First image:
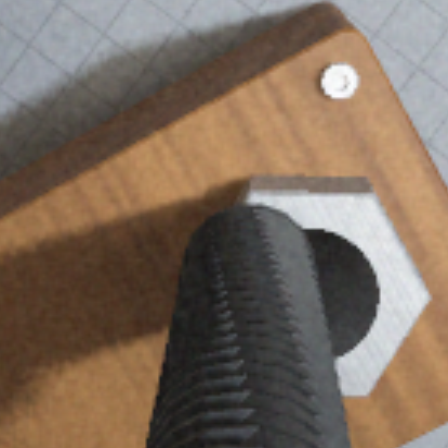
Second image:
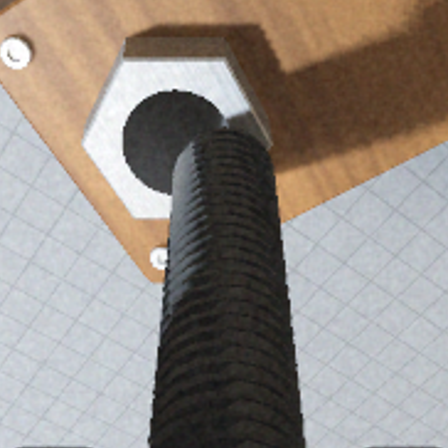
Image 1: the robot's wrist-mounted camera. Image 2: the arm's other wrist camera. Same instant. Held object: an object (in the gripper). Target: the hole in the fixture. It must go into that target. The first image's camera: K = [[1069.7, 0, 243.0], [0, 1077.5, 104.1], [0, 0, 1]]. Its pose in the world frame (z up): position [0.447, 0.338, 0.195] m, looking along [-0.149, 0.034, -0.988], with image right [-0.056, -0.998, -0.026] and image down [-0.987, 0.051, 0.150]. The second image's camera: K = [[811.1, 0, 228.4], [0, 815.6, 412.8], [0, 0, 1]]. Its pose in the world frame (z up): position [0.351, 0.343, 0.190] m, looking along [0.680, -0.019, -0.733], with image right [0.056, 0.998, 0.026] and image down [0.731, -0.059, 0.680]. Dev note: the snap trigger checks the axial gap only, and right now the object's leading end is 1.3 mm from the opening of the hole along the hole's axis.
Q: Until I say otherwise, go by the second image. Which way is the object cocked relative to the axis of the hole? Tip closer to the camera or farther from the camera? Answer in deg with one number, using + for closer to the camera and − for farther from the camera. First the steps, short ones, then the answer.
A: If it were straight, the object would be seen about 27° from end-on
It's seen about 26° from end-on
Its rear end leans 27 - 26 = 1° closer to the camera, so its tip points farther from the camera
Final answer: -1

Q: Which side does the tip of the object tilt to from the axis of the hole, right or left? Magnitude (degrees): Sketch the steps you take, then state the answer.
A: Tip at [224, 174]
50 mm back along its center line: [226, 383]
If it were straight, that would be at [234, 387]
The difference has a component of 8.3 px left
At about 9.13 px/mm, that's 8.3 / 9.13 = 0.9 mm
Its rear end leans asin(0.9 / 50) = 1° that way, so its tip points right
Final answer: right, 1°

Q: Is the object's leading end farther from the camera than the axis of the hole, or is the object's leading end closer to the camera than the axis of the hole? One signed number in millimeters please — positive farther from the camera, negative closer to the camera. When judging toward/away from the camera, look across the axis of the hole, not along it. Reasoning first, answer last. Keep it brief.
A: The second image: tip at [224, 174], hole at [176, 145]
The first image: tip at [249, 266], hole at [309, 296]
Let g be the gap along the axis, d the offset away from the second image's camera, and s the offset to the right in the second image
s ≈ 7.3 mm
In the second image it looks 3.7 mm out along the axis: 0.42 g + 0.91 d - 0.06 s = 3.7
In the first image it looks -4.2 mm out along the axis: 0.32 g - 0.94 d - 0.13 s = -4.2
Solving: g = 1.4 mm, d = 3.9 mm
Final answer: 3.9

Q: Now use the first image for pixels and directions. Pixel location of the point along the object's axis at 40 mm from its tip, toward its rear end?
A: [248, 419]

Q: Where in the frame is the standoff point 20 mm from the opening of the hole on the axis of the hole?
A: [316, 361]

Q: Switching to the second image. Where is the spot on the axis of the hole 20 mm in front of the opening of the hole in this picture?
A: [173, 211]

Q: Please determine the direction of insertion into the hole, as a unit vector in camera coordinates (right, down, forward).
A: [-0.03, -0.68, 0.73]

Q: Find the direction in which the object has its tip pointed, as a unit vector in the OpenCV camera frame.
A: [-0.01, -0.67, 0.74]

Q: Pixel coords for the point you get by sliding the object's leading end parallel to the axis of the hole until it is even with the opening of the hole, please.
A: [224, 170]

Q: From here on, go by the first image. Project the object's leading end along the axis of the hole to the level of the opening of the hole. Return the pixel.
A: [249, 262]

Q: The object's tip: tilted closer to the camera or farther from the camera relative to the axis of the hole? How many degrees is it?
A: closer, 1°

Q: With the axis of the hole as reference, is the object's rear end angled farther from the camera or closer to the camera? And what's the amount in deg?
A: farther, 1°
